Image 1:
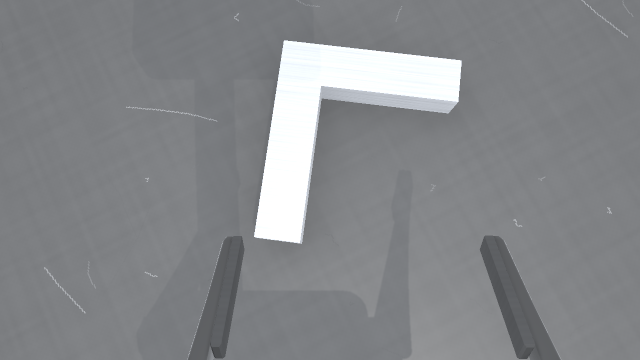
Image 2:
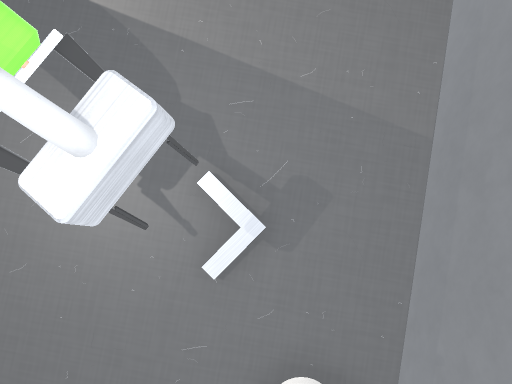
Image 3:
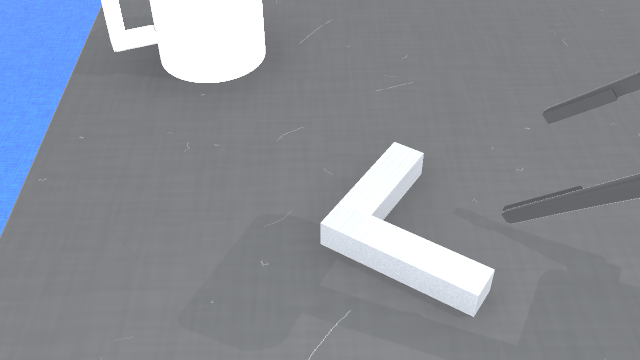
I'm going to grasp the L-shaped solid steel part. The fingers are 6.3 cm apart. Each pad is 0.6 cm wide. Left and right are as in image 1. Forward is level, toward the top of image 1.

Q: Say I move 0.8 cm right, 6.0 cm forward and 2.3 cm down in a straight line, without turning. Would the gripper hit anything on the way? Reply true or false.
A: false
